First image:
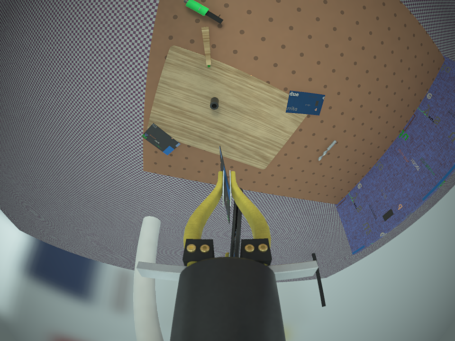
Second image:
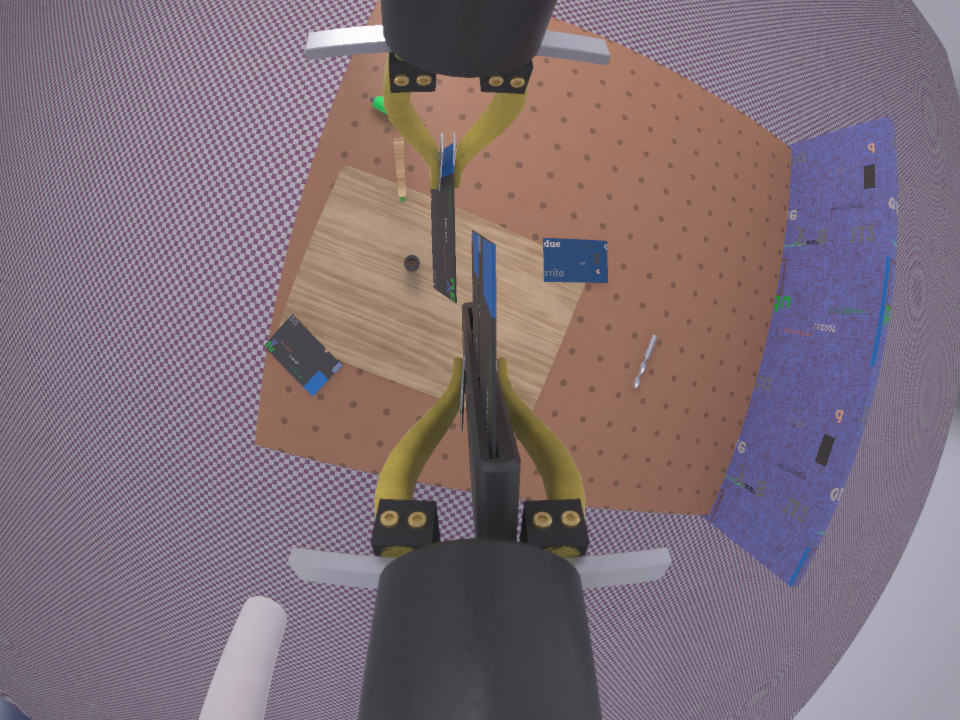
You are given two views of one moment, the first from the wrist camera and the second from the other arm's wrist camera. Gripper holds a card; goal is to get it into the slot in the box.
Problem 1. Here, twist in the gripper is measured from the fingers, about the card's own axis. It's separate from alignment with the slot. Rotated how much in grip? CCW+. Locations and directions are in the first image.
+10°
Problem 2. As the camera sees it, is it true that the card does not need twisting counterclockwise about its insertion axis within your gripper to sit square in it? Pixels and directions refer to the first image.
Yes
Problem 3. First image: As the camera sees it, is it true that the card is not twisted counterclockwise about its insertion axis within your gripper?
No
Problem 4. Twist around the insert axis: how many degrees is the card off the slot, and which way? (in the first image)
15°, counterclockwise
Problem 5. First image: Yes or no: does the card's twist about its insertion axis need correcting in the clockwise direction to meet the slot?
Yes
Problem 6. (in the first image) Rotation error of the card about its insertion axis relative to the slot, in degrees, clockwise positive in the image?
-15
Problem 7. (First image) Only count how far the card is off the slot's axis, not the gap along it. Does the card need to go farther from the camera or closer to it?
Closer to the camera, by 12 mm.
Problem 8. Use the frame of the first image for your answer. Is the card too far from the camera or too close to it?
Too far from the camera, by 12 mm.
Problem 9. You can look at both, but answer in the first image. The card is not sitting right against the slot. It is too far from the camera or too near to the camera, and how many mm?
Too far from the camera, by 12 mm.
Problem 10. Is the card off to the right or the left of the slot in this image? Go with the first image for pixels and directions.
The left
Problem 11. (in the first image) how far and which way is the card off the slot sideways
15 mm left
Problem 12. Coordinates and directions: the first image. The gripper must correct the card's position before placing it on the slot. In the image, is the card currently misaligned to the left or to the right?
To the left
